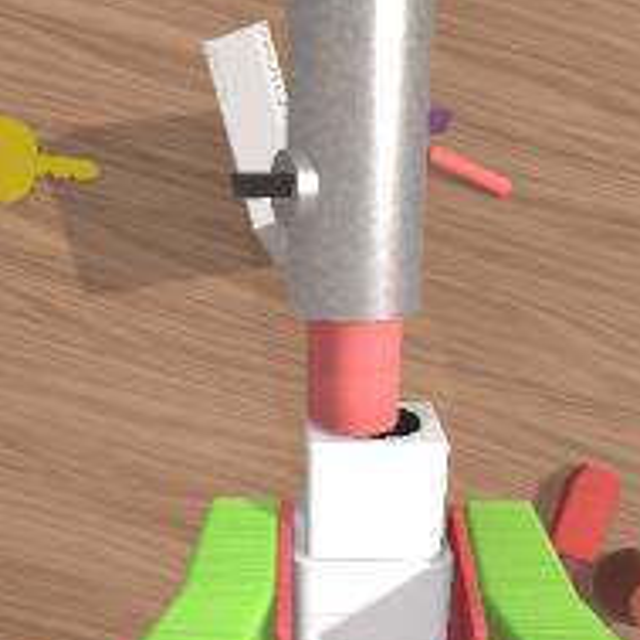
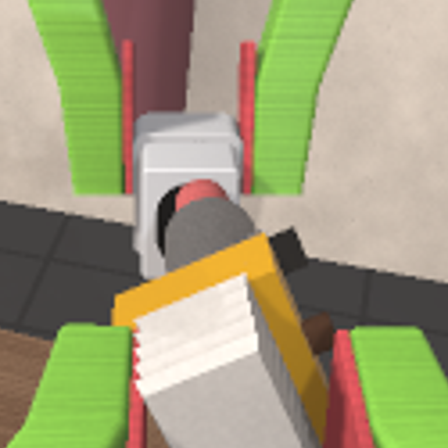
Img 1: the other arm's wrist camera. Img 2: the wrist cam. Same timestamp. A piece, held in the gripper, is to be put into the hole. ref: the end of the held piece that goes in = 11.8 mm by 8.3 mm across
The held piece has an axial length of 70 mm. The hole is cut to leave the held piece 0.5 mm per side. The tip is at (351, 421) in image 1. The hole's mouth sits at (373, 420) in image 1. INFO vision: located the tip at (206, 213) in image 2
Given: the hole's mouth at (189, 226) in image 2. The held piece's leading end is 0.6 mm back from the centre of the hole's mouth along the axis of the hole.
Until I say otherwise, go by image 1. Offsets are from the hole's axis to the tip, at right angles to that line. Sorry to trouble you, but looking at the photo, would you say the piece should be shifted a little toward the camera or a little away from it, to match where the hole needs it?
away

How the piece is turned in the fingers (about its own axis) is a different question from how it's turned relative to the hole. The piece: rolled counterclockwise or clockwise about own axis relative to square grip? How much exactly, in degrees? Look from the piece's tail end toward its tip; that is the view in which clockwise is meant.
Counterclockwise, 25 degrees

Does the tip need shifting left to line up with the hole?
No

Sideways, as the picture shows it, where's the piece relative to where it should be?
Too far left

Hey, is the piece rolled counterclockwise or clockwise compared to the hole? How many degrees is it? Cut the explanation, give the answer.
Counterclockwise, 25 degrees

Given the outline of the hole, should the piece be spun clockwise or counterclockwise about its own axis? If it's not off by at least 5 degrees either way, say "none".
Clockwise
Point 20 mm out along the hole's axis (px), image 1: (381, 229)
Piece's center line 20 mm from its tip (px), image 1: (354, 225)
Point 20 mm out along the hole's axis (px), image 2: (193, 280)
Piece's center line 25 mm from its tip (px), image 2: (217, 281)
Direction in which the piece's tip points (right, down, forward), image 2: [-0.02, -0.56, 0.83]
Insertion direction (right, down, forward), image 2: [0.00, -0.56, 0.83]
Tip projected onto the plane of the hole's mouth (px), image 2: (206, 212)
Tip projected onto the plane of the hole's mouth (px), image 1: (351, 426)

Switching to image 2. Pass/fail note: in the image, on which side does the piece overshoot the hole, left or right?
Right

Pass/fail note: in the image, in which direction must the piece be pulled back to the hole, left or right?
Left
